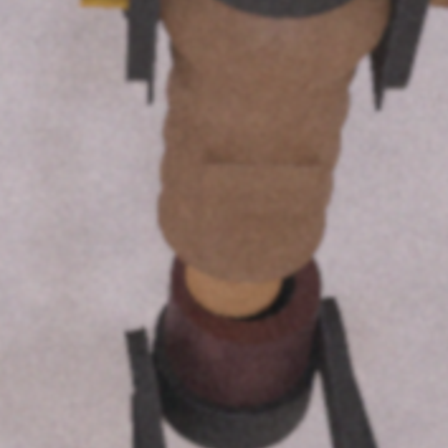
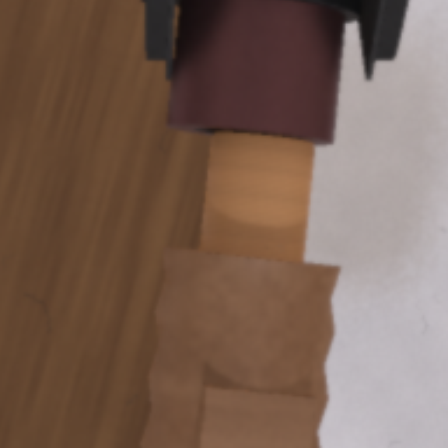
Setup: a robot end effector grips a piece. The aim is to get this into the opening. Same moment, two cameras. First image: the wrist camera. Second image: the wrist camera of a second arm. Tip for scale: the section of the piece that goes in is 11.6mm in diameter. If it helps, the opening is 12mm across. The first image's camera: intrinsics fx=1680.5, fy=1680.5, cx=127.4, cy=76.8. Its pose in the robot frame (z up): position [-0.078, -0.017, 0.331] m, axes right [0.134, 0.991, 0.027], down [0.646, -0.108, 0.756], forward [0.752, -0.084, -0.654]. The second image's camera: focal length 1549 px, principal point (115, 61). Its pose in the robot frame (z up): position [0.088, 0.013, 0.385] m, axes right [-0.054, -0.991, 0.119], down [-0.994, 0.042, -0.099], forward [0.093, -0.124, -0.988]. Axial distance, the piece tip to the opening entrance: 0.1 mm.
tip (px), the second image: (263, 138)
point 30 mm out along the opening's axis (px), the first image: (269, 121)
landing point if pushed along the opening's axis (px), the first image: (232, 278)
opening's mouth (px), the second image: (249, 135)
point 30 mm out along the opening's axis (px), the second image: (221, 406)
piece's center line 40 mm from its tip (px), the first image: (262, 59)
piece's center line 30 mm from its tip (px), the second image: (235, 409)
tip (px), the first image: (232, 278)
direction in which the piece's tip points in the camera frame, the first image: [-0.03, 0.66, 0.75]

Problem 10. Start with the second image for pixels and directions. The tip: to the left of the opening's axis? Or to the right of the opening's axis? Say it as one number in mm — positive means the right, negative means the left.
1.6

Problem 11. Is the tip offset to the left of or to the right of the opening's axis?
right
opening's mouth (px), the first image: (246, 279)

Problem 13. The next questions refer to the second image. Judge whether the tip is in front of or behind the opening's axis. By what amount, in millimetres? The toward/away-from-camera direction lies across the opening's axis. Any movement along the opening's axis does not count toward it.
behind, 0.4 mm
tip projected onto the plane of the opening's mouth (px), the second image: (263, 136)
